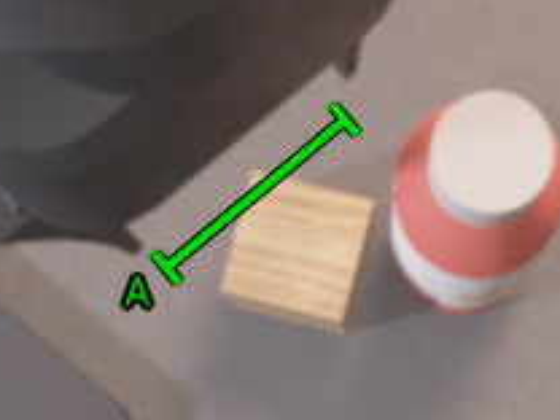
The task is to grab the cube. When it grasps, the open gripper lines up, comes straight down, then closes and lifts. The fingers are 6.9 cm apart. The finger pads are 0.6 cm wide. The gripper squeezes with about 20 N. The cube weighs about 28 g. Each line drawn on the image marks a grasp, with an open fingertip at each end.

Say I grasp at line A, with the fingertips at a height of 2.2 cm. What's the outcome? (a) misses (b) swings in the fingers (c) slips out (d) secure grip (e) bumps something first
c
